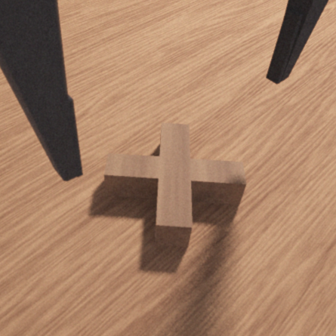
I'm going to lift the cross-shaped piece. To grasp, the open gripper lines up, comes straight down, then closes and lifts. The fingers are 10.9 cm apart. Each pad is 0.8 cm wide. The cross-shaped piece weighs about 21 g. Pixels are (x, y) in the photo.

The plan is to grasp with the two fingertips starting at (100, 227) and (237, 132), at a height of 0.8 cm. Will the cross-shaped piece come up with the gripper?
Yes.
